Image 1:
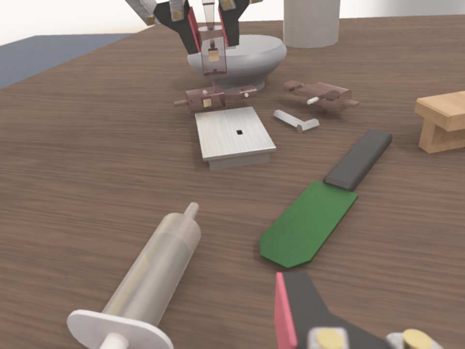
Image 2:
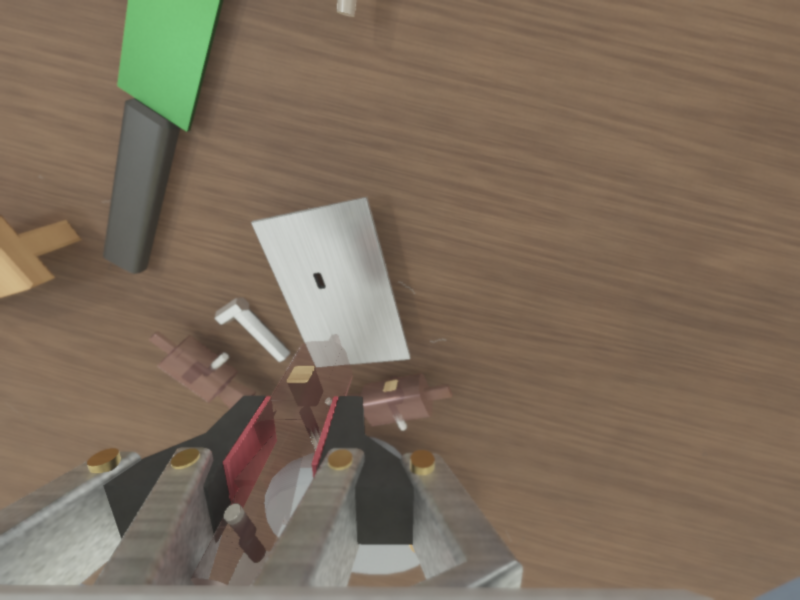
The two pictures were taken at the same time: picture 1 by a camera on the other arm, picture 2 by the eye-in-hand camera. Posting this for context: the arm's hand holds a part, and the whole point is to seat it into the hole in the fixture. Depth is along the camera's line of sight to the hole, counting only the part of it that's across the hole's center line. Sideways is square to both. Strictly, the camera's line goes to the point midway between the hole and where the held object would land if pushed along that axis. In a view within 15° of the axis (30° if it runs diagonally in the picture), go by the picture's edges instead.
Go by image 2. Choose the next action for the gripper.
Twist the part 4.8° counterclockwise, as seen from its rear end. Shift the part 16 mm left. Then push it straight in.
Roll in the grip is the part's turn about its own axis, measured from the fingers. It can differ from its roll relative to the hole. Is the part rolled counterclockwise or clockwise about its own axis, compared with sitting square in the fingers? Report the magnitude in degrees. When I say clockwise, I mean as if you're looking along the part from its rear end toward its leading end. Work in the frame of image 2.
8.6° counterclockwise
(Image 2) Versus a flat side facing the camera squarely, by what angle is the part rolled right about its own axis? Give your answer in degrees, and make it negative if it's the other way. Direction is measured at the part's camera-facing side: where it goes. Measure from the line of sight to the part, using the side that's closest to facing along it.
-32.8
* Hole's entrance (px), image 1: [239, 132]
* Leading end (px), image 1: [217, 91]
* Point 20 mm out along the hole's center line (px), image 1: [237, 103]
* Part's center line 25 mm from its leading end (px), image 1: [213, 51]
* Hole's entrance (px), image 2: [319, 280]
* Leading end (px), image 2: [336, 341]
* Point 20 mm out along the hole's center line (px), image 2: [299, 308]
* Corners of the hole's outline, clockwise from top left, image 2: [312, 273], [320, 272], [326, 288], [318, 289]
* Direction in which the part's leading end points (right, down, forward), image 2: [0.13, -0.53, 0.84]
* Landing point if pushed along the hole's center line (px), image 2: [355, 302]
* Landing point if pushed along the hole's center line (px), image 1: [220, 127]
